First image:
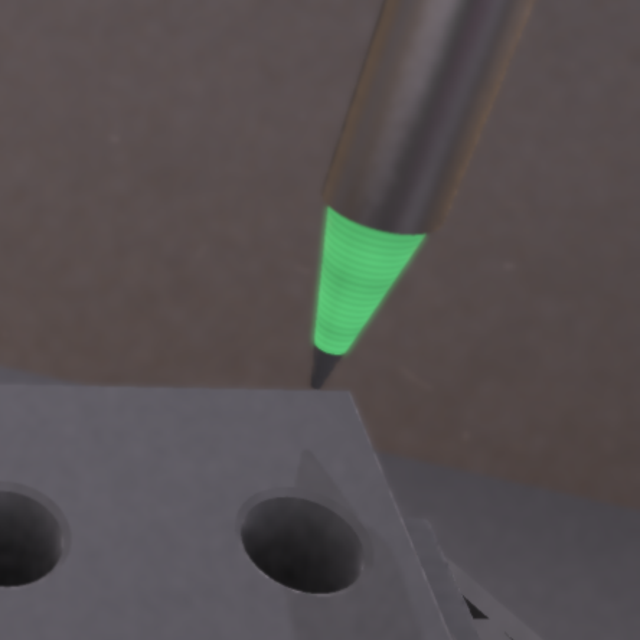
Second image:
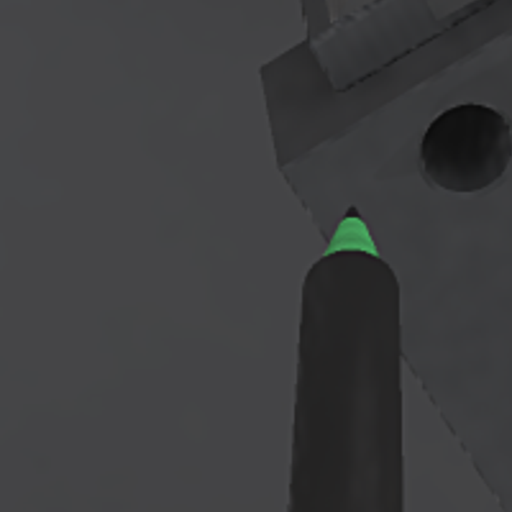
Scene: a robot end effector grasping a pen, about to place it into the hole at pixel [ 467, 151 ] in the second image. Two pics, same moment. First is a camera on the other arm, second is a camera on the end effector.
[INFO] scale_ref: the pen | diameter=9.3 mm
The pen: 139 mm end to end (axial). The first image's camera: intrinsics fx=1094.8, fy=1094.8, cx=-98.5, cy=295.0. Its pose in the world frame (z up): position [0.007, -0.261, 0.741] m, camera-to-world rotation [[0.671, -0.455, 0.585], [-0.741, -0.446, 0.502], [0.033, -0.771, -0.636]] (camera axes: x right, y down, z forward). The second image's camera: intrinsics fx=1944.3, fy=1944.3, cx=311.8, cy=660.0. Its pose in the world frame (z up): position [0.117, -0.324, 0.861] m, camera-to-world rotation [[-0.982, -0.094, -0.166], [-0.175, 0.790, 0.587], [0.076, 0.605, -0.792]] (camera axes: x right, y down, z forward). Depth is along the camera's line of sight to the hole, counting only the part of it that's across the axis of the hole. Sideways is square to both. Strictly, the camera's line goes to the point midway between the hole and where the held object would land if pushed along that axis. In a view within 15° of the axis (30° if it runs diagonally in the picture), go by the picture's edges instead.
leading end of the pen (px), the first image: [315, 386]
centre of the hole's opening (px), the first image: [303, 538]
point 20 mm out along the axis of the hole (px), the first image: [372, 359]
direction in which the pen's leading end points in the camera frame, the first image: [-0.07, 0.83, 0.56]
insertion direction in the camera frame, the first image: [0.00, 0.77, 0.64]
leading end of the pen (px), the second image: [352, 210]
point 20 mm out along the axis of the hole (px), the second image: [500, 237]
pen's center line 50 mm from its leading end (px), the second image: [346, 474]
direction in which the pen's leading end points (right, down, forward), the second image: [0.03, -0.62, 0.78]
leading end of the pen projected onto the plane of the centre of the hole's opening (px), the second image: [347, 190]
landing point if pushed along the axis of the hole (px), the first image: [302, 424]

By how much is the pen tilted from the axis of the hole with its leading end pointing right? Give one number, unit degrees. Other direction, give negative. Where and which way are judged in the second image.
6

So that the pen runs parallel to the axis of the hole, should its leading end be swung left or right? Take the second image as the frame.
left

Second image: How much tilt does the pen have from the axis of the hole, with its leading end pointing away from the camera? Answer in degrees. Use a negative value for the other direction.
2

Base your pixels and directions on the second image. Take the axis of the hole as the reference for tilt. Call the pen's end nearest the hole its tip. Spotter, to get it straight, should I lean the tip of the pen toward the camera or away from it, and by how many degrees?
Toward the camera, 2°
